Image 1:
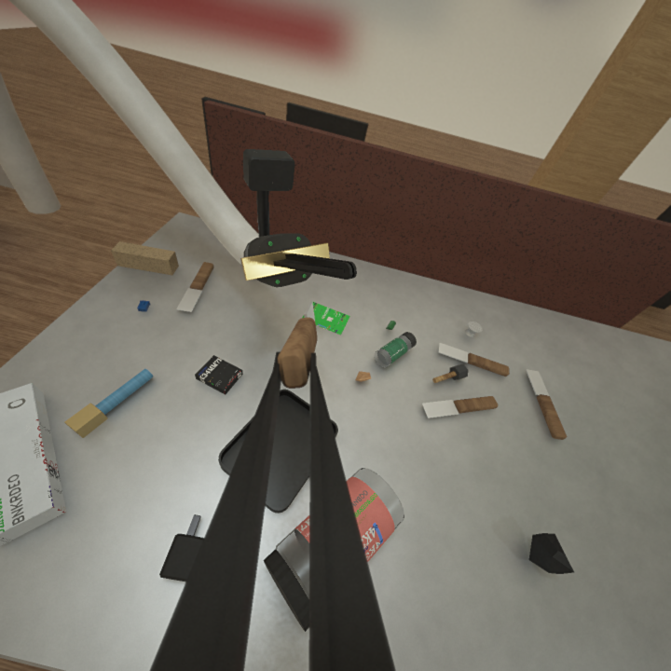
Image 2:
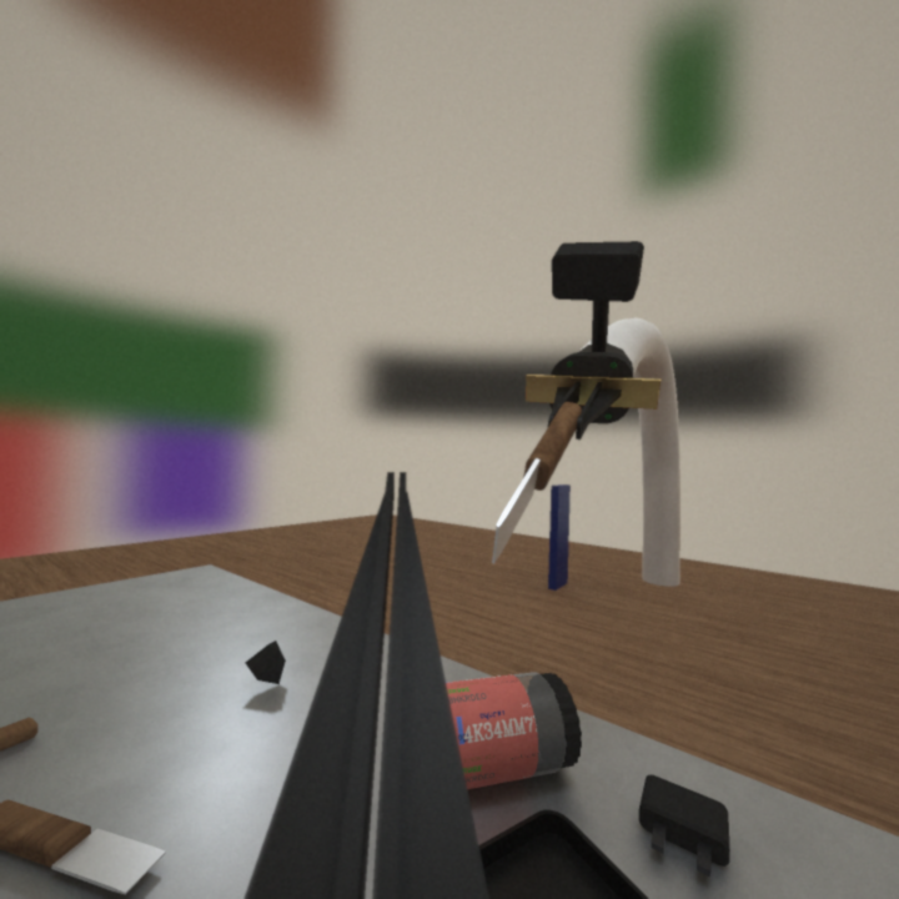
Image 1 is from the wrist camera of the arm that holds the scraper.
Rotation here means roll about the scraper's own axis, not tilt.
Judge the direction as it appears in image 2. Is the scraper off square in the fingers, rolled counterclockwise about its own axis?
No
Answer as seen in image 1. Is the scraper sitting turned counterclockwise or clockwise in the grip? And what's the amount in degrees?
Counterclockwise, 9°
